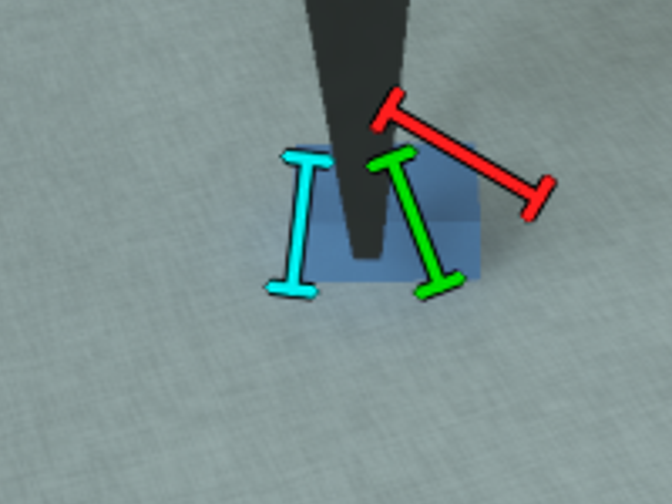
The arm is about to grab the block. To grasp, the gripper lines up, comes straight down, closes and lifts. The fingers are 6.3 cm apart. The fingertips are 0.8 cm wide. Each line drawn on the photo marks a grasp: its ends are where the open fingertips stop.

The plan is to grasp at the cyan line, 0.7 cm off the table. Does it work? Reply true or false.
true
